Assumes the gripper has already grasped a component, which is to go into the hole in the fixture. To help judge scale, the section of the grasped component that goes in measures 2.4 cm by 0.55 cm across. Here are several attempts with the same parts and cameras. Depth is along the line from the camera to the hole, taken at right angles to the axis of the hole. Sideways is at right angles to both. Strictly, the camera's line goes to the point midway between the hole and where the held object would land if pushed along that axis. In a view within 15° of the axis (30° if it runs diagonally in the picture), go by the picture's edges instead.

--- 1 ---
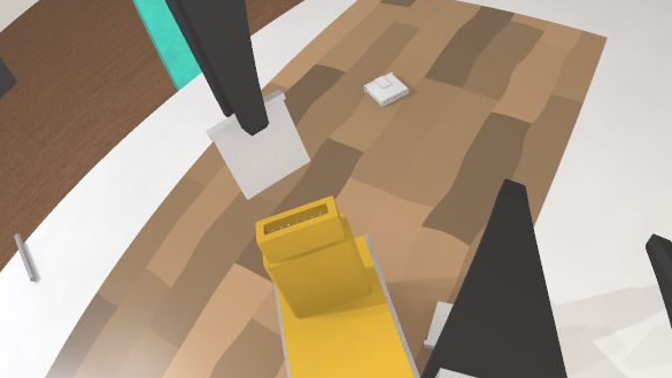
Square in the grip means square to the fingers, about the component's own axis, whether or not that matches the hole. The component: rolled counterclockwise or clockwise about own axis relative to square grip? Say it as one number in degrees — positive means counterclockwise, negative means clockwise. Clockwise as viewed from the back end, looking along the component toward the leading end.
-8
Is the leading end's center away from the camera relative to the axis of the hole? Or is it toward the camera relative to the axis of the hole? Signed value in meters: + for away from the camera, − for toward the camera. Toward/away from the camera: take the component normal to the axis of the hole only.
-0.0024
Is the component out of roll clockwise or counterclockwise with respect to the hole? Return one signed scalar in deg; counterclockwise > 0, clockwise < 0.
18
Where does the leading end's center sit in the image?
[277, 177]
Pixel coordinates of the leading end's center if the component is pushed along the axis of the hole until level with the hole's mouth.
[297, 222]
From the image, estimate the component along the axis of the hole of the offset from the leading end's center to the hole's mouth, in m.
0.0203 m

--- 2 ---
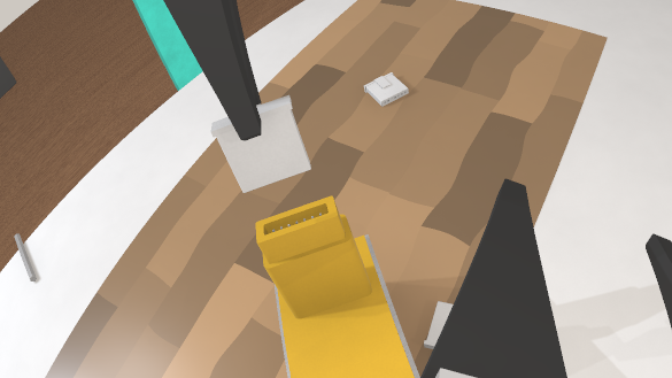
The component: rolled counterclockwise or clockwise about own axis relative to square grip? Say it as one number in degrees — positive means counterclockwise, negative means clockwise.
0
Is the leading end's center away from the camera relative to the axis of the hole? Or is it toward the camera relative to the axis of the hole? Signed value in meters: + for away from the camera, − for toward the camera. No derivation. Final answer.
0.0000
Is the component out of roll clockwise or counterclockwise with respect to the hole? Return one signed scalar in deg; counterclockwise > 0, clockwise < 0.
0
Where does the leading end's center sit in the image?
[276, 177]
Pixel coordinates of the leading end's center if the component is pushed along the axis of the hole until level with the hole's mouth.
[295, 219]
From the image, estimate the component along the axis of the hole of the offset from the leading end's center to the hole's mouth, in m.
0.0190 m

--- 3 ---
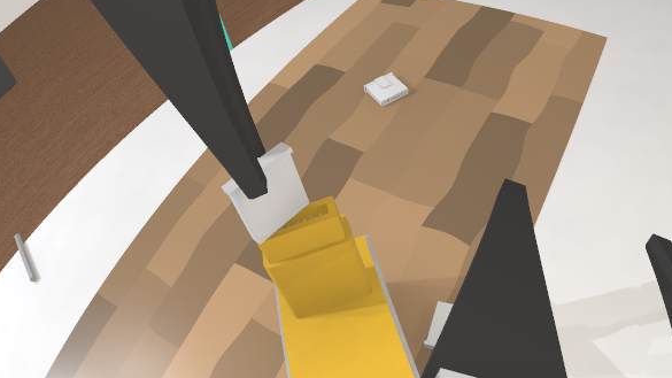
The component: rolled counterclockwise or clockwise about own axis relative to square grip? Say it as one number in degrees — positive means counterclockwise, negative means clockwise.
32
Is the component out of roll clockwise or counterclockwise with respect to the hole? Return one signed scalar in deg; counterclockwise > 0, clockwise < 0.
32
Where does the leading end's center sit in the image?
[281, 220]
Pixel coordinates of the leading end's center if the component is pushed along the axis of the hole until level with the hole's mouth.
[281, 221]
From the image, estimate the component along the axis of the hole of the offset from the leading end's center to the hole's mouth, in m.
0.0004 m

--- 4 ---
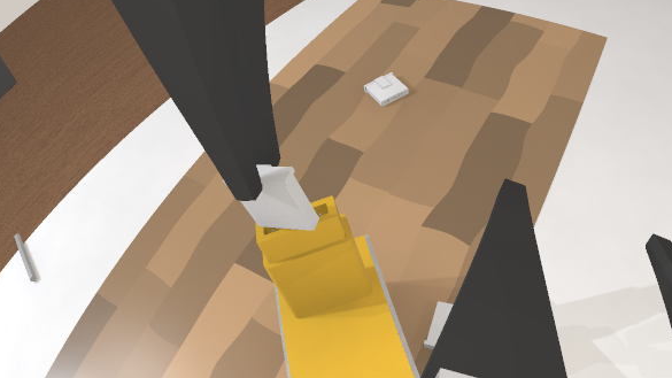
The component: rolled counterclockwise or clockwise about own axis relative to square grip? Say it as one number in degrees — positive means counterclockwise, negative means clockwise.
-8
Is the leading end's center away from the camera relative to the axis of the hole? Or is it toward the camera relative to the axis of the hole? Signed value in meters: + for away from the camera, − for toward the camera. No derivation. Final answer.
-0.0013
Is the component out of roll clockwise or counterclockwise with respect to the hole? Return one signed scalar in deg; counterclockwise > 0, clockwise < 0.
-33
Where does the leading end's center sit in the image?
[288, 222]
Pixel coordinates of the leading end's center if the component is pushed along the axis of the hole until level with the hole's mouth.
[289, 224]
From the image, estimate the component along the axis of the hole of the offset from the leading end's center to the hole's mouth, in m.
0.0009 m

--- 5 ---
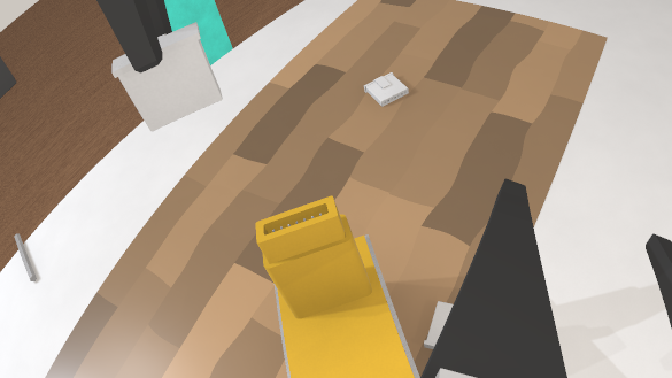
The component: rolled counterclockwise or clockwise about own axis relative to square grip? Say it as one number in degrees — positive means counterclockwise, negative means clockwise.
8
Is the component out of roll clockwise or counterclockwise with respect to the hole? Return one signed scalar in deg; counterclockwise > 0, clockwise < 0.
8
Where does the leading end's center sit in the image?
[185, 110]
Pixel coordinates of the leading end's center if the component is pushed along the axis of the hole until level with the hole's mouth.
[247, 233]
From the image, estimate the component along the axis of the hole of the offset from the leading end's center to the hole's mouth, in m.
0.0516 m

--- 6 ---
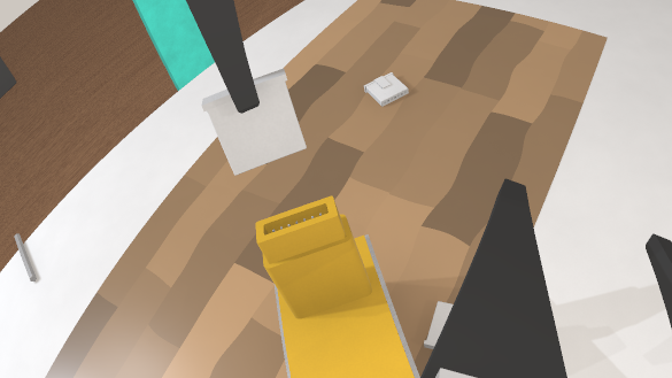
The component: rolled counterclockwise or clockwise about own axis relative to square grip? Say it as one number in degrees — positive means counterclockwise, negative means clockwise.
-6
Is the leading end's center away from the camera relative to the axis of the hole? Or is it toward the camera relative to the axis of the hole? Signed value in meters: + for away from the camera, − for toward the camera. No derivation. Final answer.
-0.0036
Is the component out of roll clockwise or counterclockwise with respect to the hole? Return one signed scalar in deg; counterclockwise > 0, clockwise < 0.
4
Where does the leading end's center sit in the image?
[269, 158]
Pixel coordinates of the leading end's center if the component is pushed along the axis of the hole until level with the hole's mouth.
[298, 224]
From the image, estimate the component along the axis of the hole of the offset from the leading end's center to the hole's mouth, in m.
0.0286 m

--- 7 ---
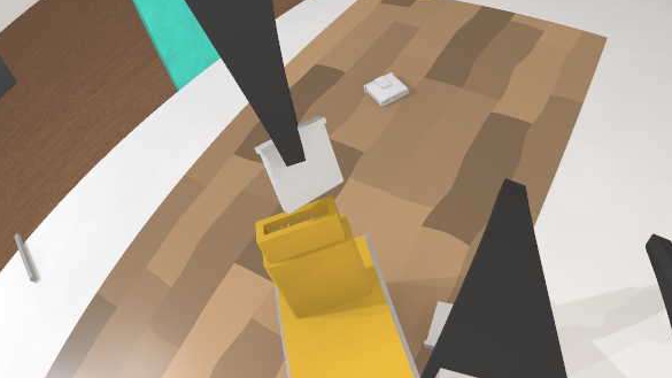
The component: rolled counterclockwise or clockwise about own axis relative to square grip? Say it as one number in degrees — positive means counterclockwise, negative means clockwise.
28
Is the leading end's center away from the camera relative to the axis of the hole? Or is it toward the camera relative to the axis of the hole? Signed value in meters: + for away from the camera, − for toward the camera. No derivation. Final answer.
0.0032
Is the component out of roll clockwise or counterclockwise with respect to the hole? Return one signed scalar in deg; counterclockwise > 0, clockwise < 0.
28
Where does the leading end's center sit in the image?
[314, 196]
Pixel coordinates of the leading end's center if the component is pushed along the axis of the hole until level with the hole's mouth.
[317, 203]
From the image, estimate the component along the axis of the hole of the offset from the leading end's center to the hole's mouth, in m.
0.0034 m

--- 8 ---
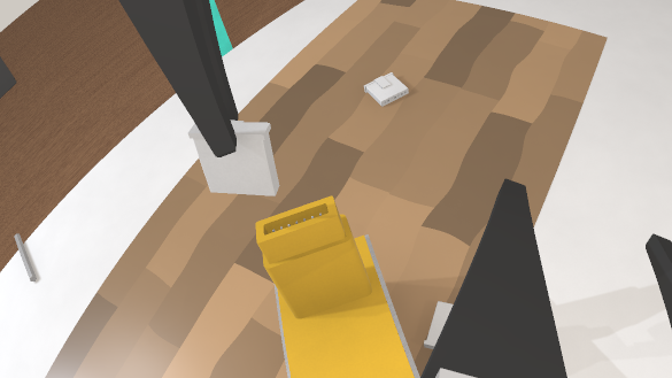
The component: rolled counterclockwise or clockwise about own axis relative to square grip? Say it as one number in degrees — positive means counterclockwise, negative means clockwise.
-21
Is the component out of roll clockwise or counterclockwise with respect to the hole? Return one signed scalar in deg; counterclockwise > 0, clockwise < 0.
-21
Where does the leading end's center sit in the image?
[244, 189]
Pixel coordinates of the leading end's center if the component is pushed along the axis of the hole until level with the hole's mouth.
[264, 227]
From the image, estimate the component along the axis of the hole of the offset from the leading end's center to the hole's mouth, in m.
0.0181 m
